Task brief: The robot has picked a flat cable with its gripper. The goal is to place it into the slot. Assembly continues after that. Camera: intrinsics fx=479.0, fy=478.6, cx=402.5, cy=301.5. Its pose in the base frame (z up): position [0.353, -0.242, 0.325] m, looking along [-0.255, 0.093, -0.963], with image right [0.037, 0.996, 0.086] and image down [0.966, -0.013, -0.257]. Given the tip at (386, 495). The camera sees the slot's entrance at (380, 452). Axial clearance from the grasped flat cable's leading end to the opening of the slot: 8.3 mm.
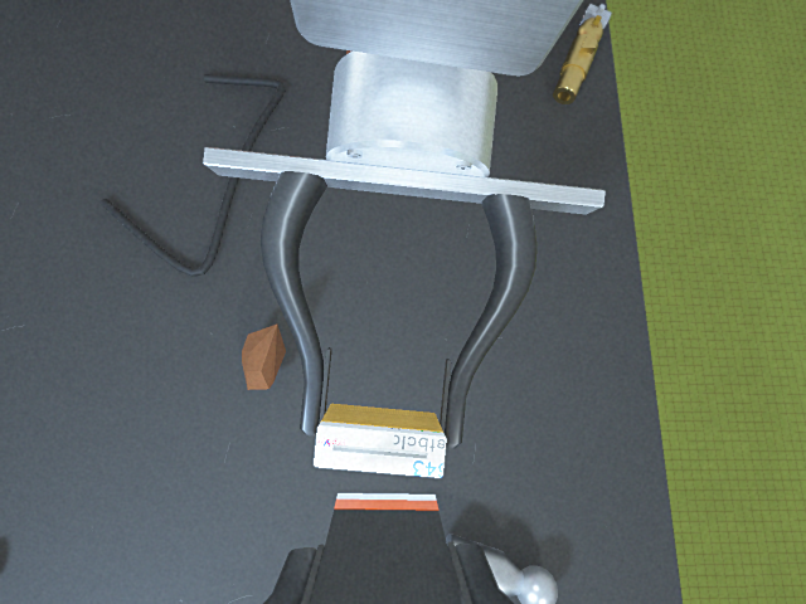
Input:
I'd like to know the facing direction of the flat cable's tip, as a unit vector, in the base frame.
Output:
[-0.26, 0.06, -0.96]

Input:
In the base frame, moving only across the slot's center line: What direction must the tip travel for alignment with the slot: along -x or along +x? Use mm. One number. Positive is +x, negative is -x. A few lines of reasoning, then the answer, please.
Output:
Move right ≈ -2.1 mm, along [0.05, 1.00, 0.05]
Move to the far side ≈ -10.1 mm, along [0.97, -0.03, -0.26]
x: -2.1 × 0.05 + -10.1 × 0.97 = -9.9 mm
Final answer: -9.9

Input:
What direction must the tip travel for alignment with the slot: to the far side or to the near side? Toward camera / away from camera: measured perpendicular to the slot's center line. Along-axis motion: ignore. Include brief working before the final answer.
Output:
Tip at (386, 495), slot at (380, 452)
Gap along the axis ≈ 8.3 mm
Pushed straight in, it lands at (386, 484)
Its miss has a component of 32.7 px to the far side
Scale that way ≈ 3.24 px/mm
Offset = 32.7 / 3.24 = 10.1 mm
Final answer: Near side

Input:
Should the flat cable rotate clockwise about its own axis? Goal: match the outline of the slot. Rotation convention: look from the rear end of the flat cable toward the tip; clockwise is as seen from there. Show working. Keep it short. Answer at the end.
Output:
Across its tip, its midline runs from (338, 495) to (434, 496)
Matched to the slot, that would run from (338, 491) to (434, 499)
So it's rolled about 4° counterclockwise
Final answer: Yes

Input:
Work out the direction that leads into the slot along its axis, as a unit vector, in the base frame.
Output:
[-0.26, 0.06, -0.96]
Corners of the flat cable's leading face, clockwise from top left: (338, 493), (434, 494), (434, 498), (338, 496)
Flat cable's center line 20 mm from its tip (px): (386, 528)
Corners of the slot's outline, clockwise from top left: (333, 444), (427, 453), (427, 459), (333, 451)
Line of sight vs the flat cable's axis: 22 degrees
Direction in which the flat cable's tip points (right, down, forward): [-0.03, 0.00, 1.00]
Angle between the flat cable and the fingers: 2 degrees
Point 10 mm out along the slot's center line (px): (380, 463)
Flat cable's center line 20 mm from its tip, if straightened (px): (386, 528)
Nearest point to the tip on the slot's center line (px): (380, 461)
